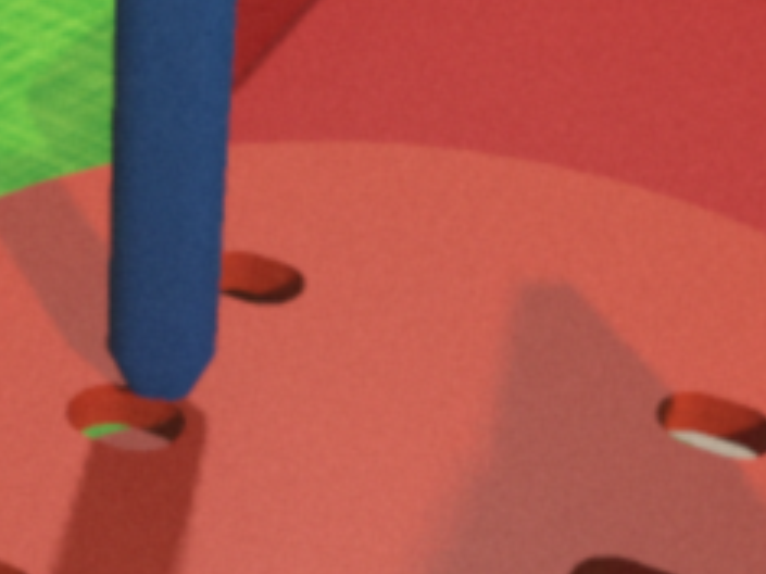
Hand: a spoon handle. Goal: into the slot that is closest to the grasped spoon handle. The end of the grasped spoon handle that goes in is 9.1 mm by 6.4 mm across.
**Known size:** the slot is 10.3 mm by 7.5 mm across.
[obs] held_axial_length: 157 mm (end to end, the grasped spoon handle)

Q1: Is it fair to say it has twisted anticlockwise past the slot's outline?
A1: Yes
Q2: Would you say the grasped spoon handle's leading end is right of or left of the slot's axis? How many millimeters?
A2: 2.8 mm right
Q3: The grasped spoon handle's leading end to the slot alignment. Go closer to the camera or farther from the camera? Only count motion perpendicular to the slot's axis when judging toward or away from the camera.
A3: closer
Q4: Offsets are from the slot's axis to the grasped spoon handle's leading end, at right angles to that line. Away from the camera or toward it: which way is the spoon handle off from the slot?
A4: away
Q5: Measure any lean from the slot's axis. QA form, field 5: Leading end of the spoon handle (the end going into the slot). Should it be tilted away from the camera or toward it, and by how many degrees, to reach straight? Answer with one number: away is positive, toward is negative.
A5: 2°
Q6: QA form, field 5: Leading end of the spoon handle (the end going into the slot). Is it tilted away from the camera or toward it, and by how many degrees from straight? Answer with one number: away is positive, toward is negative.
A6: -2°
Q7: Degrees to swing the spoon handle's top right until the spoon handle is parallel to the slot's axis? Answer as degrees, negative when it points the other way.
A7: -1
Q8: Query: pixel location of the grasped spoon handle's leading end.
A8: [159, 386]
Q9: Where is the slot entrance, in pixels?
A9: [125, 416]
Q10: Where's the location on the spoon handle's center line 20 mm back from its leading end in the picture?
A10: [168, 178]
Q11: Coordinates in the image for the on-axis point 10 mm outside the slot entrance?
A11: [126, 318]
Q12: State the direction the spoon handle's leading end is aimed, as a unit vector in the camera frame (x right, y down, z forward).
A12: [-0.05, 0.85, 0.53]
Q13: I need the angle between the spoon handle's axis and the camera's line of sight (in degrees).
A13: 54
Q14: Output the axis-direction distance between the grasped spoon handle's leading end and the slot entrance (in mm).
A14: 1.4
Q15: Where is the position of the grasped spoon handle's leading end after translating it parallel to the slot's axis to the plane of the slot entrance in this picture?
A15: [159, 399]
